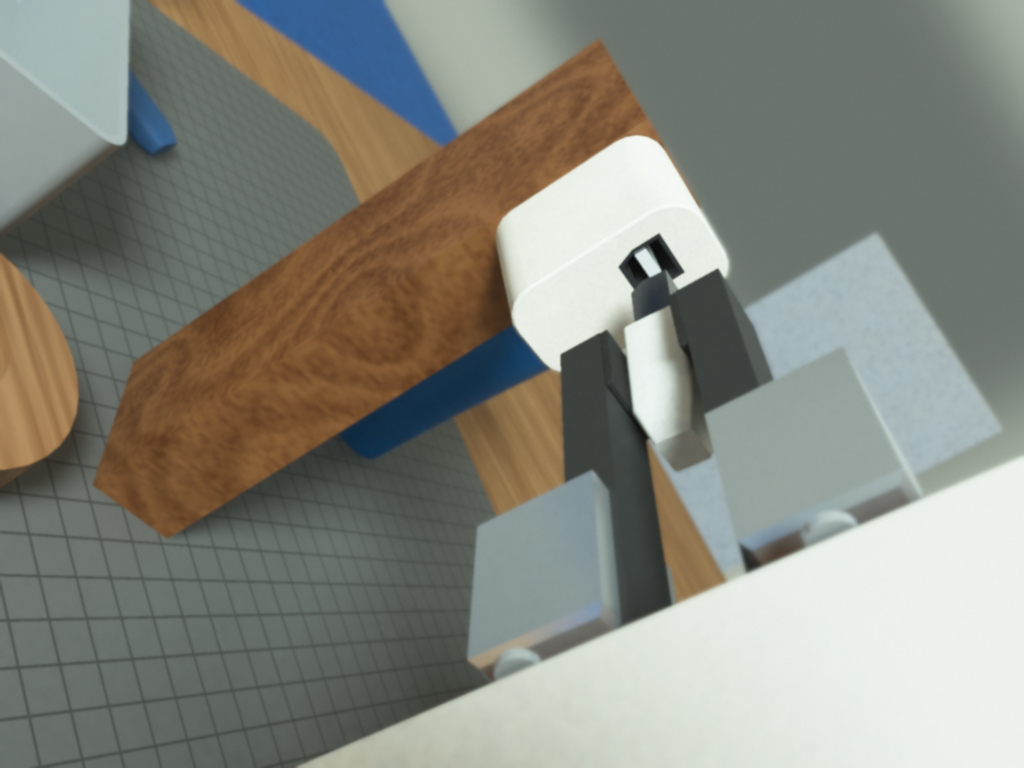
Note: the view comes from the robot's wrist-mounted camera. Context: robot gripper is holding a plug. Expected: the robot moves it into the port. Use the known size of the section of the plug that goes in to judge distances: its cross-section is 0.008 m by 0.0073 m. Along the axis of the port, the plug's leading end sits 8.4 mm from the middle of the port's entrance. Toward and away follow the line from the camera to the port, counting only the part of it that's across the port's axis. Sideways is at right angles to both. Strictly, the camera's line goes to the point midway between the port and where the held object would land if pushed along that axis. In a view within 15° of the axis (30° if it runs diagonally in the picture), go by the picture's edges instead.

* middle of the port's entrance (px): (649, 266)
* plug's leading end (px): (657, 294)
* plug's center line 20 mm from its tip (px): (669, 369)
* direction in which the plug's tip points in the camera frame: [0.01, -0.66, 0.75]
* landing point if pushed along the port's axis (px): (646, 269)
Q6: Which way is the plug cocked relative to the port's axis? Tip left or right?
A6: right
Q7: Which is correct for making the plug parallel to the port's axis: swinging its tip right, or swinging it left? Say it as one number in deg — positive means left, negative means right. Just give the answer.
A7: 8
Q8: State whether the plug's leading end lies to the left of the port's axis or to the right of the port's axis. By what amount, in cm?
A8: 0.08 cm left
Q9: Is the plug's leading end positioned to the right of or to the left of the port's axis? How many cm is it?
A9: 0.08 cm left
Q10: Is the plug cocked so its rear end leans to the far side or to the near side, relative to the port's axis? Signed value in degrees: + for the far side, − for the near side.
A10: 1
